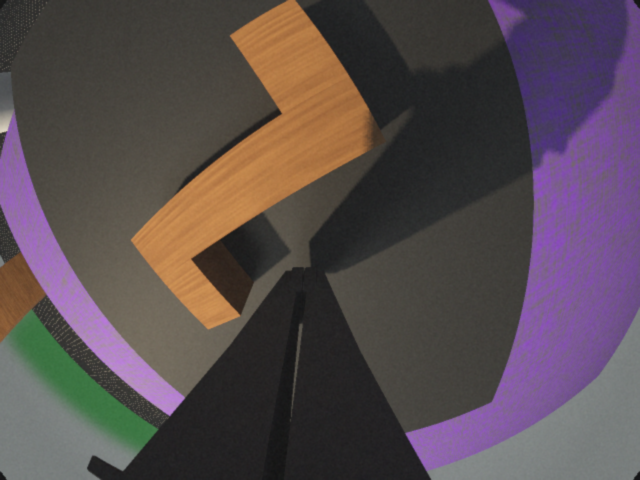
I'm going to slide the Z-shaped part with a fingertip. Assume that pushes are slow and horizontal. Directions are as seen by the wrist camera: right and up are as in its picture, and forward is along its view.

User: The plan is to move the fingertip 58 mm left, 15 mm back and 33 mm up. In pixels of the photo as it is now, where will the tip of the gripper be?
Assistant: (187, 217)

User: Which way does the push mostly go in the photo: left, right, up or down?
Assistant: left

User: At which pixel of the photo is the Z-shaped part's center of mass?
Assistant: (238, 186)

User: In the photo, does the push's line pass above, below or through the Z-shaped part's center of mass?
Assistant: Below it

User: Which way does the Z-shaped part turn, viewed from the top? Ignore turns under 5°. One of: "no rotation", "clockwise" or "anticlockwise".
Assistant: clockwise

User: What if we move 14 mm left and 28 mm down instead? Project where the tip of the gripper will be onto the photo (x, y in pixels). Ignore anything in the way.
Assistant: (280, 333)

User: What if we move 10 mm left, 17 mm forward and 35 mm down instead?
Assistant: (291, 333)
